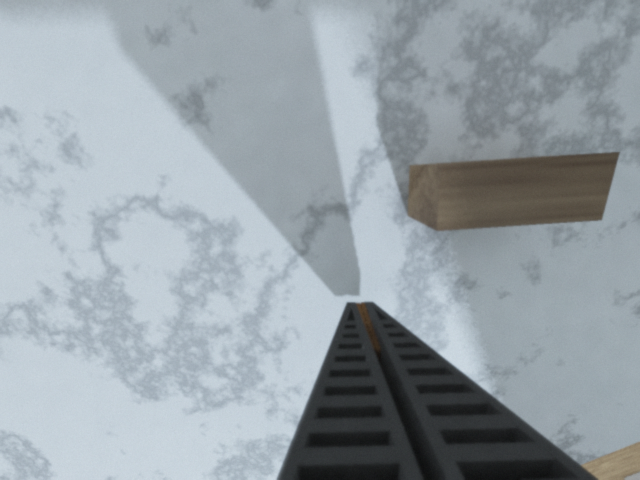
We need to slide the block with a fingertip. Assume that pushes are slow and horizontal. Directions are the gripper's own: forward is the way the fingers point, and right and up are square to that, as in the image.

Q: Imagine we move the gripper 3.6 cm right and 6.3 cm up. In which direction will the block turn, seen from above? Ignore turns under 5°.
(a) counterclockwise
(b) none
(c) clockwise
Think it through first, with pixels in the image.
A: The push goes from (359, 312) to (454, 171).
In the image, it goes mostly up.
The center of mass is at (494, 189). Projected to the push's height, it's at (484, 188).
The push's line passes left of the center of mass.
Pushing up, left of the center of mass, turns it clockwise.
Answer: c

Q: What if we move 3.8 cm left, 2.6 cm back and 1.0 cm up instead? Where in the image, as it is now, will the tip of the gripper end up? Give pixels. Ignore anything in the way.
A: (265, 330)
